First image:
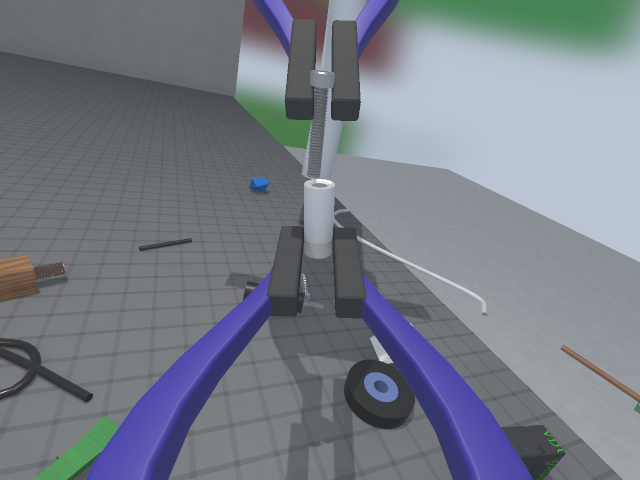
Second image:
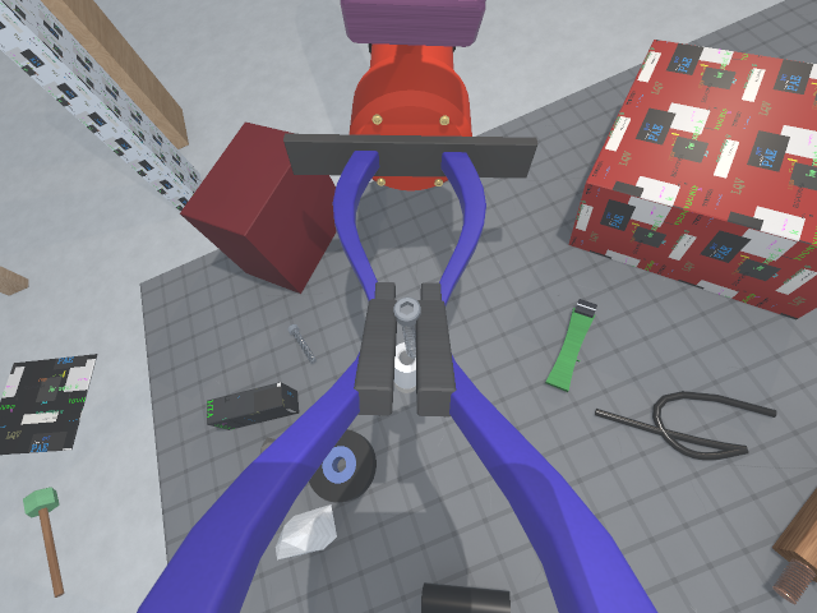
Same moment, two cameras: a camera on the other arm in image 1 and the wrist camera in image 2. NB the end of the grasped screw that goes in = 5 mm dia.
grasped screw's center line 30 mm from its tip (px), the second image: (407, 314)
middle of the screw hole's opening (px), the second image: (407, 357)
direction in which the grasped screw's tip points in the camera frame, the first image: [-0.10, 0.86, 0.50]
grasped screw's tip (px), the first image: (313, 176)
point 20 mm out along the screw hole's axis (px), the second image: (407, 336)
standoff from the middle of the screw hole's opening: 3.2 mm
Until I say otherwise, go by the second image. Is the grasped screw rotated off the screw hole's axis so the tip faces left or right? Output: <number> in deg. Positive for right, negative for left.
4
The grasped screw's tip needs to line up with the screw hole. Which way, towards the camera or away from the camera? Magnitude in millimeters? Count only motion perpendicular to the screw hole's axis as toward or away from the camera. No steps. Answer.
towards, 0.8 mm
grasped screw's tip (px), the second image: (413, 352)
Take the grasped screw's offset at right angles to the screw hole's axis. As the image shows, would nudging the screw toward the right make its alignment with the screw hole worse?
Yes
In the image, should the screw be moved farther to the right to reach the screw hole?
No
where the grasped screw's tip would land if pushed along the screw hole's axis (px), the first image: (313, 184)
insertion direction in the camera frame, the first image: [-0.03, 0.88, 0.48]
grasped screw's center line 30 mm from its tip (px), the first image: (321, 86)
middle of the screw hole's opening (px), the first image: (319, 184)
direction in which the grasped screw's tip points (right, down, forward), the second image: [0.07, 0.46, 0.89]
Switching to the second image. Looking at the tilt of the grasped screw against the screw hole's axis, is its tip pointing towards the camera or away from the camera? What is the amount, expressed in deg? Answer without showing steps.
towards, 1°
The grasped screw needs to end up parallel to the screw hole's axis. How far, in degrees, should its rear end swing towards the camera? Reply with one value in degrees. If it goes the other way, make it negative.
1
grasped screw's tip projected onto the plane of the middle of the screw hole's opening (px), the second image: (413, 355)
